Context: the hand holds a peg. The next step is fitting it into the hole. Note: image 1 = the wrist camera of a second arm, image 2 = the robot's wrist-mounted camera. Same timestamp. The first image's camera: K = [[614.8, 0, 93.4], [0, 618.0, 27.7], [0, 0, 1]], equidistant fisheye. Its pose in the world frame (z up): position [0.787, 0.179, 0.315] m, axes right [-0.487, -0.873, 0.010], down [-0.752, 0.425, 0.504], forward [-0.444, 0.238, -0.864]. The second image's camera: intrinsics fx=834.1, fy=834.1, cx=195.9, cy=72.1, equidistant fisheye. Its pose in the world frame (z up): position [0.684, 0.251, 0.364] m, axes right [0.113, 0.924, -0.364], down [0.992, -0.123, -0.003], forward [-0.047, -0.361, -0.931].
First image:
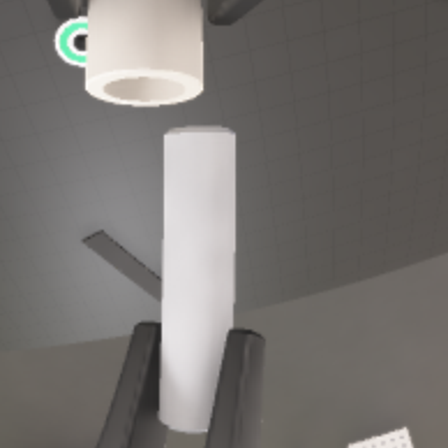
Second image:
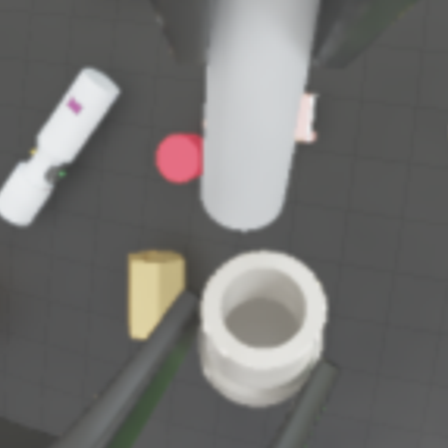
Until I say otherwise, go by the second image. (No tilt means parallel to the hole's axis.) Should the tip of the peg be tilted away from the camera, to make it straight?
Yes
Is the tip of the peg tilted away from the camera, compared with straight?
No
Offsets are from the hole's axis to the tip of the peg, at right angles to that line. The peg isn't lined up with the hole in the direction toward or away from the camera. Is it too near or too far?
Too far
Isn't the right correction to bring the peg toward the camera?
Yes
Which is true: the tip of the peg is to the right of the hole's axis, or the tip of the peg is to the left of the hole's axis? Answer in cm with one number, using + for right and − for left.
-0.54
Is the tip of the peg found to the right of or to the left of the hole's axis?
Left
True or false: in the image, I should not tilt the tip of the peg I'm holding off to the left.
True
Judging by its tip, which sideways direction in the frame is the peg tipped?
Left
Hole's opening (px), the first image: x=144, y=90
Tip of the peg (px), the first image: x=199, y=129
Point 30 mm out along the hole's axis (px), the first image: x=141, y=248
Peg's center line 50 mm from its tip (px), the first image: x=196, y=355
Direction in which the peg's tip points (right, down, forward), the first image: [0.02, -0.97, 0.24]
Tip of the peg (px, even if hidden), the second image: x=242, y=198
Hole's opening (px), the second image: x=263, y=307
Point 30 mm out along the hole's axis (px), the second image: x=270, y=250
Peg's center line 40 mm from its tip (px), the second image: x=258, y=58
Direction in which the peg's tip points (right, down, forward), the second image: [-0.02, 0.65, 0.76]
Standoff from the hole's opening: 0.35 cm
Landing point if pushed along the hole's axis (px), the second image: x=242, y=205
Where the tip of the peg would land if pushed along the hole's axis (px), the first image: x=199, y=113
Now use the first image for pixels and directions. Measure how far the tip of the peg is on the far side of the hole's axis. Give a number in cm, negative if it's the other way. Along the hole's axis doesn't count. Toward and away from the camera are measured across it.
1.80
